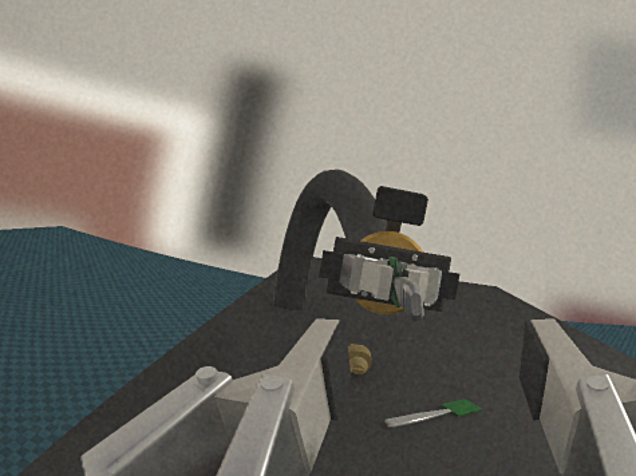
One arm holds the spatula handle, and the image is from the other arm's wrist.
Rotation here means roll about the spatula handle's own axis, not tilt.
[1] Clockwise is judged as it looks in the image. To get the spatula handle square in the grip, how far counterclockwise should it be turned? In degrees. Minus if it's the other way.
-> -14
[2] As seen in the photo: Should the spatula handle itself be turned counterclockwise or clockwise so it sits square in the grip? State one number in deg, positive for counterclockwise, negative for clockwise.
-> -14
